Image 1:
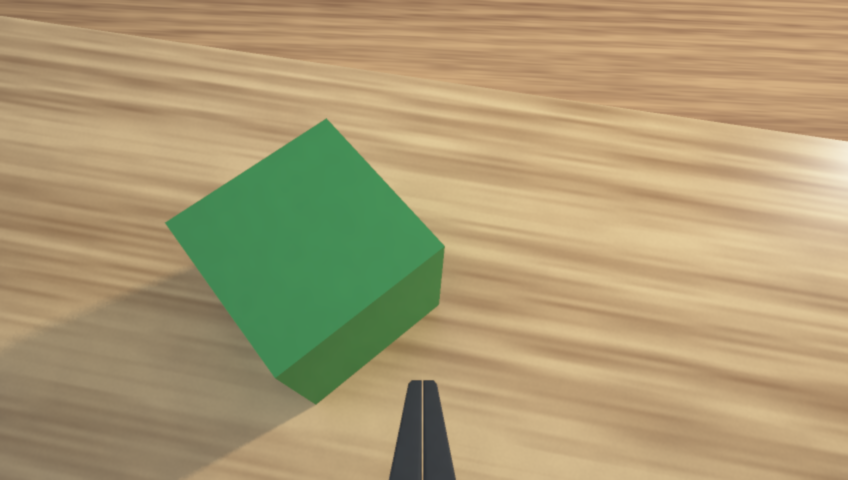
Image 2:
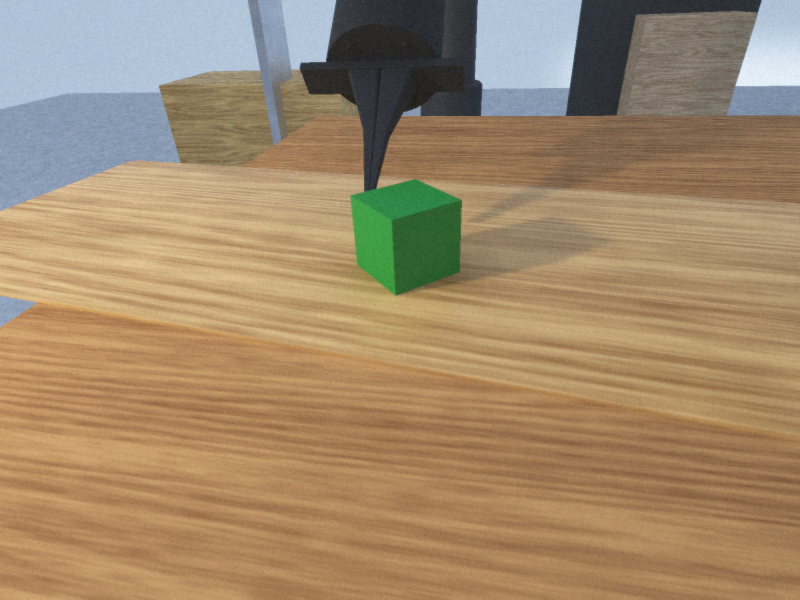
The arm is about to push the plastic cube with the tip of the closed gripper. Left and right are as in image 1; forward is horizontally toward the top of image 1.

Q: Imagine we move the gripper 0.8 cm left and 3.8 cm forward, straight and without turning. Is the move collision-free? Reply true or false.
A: false

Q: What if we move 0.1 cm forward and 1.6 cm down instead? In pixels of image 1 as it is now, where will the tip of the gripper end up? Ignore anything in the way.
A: (422, 393)

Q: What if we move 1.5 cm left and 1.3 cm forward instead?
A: (350, 324)
